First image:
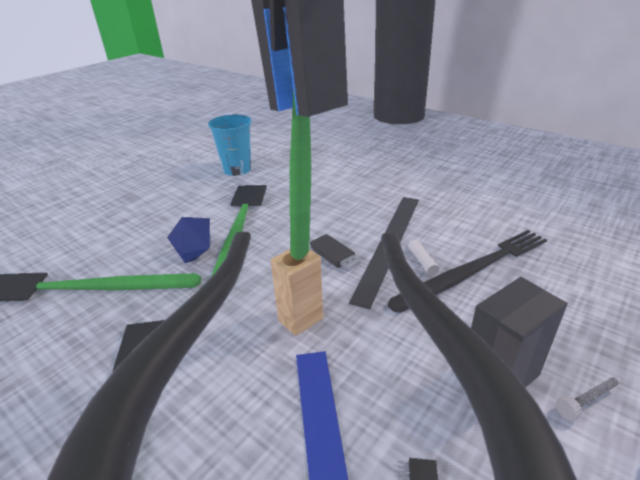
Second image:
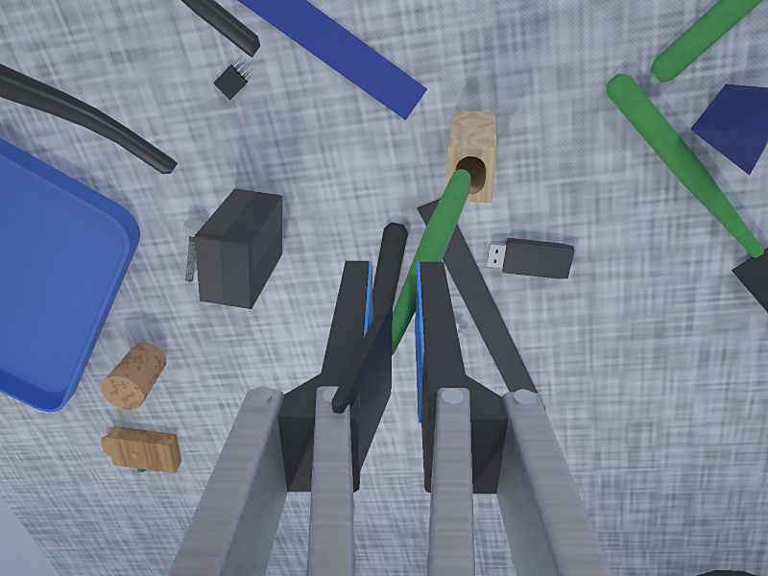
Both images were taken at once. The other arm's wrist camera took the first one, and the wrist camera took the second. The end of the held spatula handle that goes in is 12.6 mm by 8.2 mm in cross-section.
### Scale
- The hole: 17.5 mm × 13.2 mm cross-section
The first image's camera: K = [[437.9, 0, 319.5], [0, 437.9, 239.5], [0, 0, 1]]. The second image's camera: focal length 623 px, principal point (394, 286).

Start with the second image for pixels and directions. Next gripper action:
Swing the held spatula handle's rear end 8° to the right, pivoting on its leading end. Shift the held spatula handle 3.3 mm to the right. Then guide it straight in.
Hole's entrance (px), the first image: (295, 258)
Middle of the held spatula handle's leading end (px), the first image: (299, 256)
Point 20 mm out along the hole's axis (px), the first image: (293, 231)
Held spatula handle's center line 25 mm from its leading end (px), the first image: (300, 224)
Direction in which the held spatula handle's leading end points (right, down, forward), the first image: [-0.04, 0.75, 0.66]
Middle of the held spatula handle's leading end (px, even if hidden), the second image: (462, 179)
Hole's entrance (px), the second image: (470, 175)
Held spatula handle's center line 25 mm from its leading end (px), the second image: (452, 202)
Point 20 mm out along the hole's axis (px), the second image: (469, 194)
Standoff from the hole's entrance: 2.6 mm
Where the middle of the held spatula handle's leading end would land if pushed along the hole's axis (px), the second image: (462, 177)
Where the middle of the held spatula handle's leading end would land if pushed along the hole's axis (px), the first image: (300, 259)
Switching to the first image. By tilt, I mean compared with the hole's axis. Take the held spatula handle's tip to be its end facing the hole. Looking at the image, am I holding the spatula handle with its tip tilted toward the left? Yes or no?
Yes
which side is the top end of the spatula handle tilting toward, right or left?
right
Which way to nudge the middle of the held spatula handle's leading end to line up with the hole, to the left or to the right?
Left
